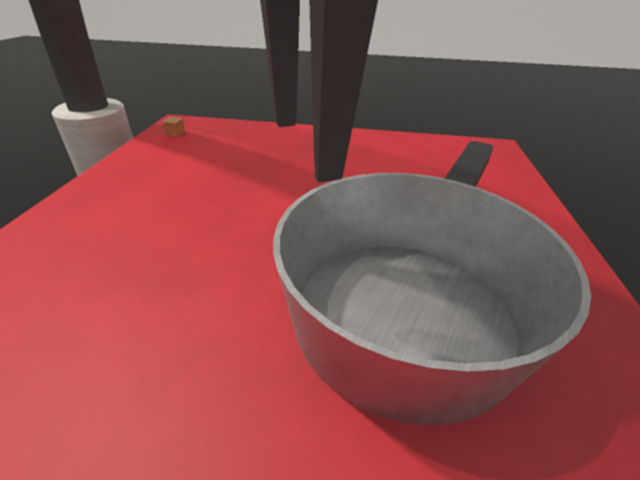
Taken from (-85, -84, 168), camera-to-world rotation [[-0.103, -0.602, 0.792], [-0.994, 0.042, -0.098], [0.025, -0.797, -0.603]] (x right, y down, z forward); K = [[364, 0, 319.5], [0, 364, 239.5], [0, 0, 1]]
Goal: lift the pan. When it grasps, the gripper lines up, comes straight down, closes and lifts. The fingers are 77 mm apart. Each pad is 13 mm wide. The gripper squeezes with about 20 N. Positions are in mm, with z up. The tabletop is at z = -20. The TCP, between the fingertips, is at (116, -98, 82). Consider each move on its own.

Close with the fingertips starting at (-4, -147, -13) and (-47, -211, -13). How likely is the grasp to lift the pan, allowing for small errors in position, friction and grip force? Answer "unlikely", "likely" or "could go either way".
unlikely

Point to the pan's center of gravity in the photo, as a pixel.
(411, 286)

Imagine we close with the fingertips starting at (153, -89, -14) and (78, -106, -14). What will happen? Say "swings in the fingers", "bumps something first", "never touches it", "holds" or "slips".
swings in the fingers
